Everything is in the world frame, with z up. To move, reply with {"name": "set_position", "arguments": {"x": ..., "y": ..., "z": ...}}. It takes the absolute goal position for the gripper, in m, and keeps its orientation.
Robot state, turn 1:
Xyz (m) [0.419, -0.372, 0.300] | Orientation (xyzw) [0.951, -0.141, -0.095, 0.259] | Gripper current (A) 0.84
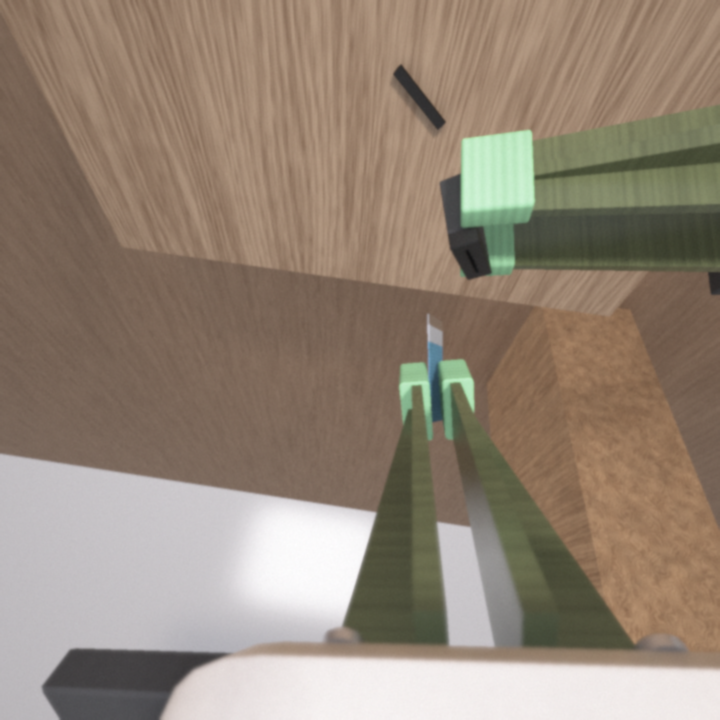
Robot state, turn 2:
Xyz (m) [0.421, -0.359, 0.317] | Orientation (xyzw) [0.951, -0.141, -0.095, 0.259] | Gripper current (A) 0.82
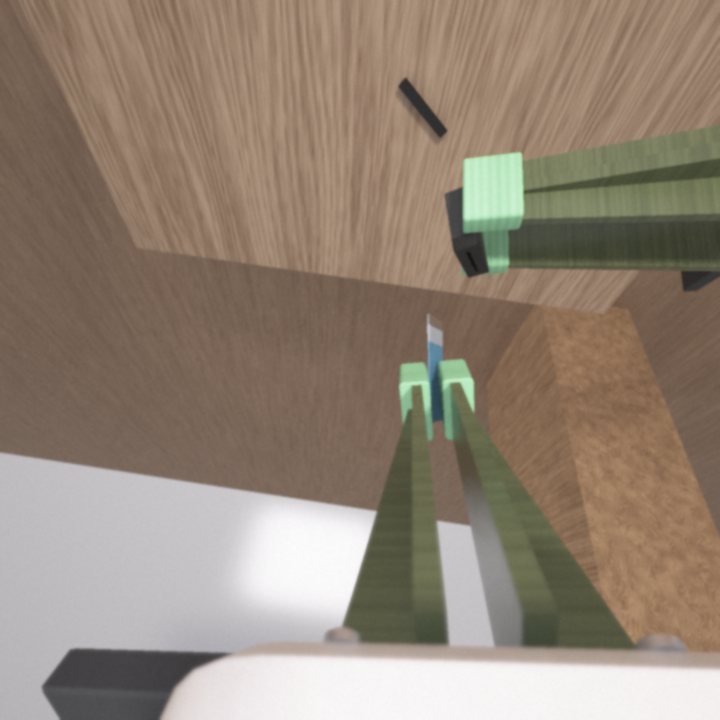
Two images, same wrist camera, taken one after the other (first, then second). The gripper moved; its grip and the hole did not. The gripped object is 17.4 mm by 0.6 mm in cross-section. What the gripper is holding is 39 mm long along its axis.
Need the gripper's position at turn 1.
[0.419, -0.372, 0.300]
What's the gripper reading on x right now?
0.421 m
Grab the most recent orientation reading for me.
[0.951, -0.141, -0.095, 0.259]
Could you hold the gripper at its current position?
{"name": "set_position", "arguments": {"x": 0.421, "y": -0.359, "z": 0.317}}
